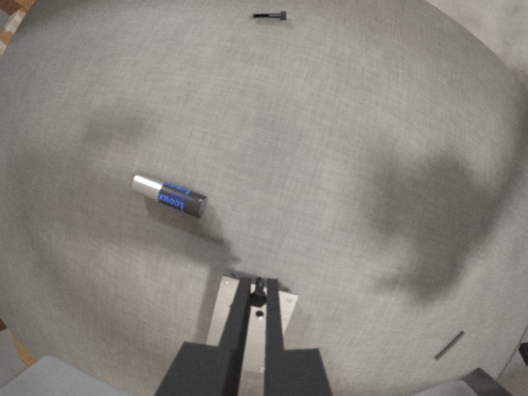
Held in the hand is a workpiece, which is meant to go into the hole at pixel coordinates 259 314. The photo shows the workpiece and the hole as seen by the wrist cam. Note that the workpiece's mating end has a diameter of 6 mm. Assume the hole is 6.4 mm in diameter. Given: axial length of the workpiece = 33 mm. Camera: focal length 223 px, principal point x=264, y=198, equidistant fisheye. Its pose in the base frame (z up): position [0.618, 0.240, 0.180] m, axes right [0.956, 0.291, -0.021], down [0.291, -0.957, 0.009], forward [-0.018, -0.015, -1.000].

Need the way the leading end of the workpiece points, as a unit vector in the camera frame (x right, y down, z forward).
[0.02, -0.01, 1.00]
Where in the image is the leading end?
x=260, y=280
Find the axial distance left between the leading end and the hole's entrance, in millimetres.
9 mm
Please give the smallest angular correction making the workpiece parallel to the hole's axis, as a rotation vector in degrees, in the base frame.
[0, 0, 0]
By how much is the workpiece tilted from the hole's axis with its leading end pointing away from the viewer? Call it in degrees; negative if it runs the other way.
0
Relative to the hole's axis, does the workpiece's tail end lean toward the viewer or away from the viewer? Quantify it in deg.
0 degrees
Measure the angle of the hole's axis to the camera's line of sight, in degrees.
31 degrees
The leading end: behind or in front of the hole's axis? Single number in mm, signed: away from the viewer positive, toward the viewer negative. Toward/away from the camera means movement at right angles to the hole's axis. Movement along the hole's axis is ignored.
-34
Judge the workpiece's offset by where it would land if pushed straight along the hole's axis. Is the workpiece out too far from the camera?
No
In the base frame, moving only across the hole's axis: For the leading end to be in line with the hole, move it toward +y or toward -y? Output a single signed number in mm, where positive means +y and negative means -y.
-33
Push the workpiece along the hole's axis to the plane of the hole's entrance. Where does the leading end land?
x=260, y=275
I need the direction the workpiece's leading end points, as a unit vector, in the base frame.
[0.00, 0.00, -1.00]
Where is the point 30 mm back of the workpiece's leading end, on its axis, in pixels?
x=258, y=298
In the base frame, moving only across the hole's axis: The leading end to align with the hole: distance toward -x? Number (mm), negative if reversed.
-9
